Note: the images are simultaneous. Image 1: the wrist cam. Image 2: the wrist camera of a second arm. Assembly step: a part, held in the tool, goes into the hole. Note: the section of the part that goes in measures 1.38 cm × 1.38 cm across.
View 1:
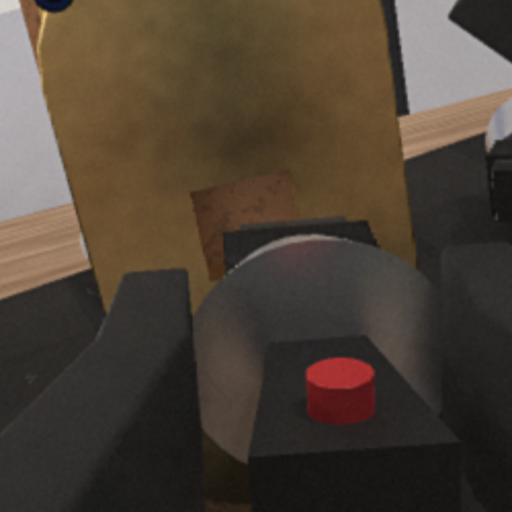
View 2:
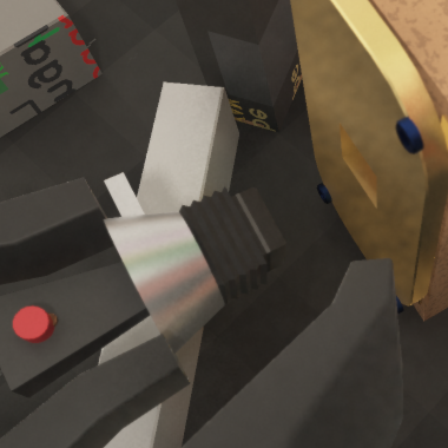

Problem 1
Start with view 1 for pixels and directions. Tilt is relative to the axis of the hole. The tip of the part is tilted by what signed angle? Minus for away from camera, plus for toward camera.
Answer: -5.2°
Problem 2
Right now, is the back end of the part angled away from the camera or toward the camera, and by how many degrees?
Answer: Toward the camera, 5.2 degrees
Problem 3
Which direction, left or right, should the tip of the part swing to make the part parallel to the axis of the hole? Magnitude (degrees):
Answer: 1.0° left
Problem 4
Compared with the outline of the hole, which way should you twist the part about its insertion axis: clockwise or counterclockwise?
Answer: Twist it counterclockwise.
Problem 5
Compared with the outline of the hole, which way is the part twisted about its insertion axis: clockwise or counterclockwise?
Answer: It's twisted clockwise.
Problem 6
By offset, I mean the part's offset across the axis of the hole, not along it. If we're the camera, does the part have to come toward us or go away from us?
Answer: away from us
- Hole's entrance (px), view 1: (249, 227)
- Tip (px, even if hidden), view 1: (293, 267)
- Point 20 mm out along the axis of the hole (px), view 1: (263, 285)
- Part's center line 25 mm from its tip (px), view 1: (314, 347)
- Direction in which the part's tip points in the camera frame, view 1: [0.02, -0.38, 0.92]
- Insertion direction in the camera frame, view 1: [-0.02, -0.46, 0.89]
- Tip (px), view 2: (270, 226)
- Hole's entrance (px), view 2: (358, 166)
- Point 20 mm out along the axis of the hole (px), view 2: (279, 209)
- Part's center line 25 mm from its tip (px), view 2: (159, 278)
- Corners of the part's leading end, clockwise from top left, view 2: (256, 188), (286, 242), (284, 261), (256, 210)
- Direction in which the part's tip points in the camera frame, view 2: [0.86, -0.44, 0.26]
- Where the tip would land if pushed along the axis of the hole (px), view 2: (368, 173)
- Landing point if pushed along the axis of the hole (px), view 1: (272, 198)
